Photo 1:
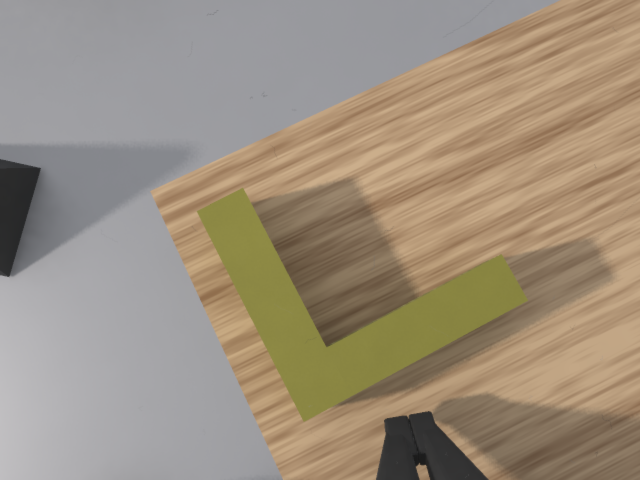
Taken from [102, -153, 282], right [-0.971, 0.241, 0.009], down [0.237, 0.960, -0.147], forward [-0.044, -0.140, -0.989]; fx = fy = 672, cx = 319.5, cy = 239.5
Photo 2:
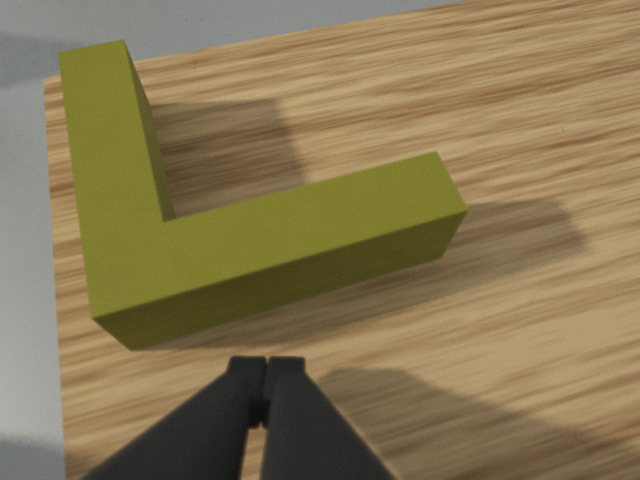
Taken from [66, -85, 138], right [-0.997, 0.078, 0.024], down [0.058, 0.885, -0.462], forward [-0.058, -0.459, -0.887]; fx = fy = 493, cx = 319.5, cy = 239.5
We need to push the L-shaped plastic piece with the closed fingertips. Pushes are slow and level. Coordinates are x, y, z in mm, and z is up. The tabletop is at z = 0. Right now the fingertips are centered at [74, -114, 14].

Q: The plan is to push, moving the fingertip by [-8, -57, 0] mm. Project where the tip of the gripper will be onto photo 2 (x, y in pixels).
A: [289, 177]

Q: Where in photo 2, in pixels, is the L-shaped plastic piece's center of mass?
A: [212, 211]

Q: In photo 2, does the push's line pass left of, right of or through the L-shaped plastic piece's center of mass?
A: Right of it

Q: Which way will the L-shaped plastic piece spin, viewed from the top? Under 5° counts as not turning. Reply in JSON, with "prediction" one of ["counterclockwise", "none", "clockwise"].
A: {"prediction": "counterclockwise"}
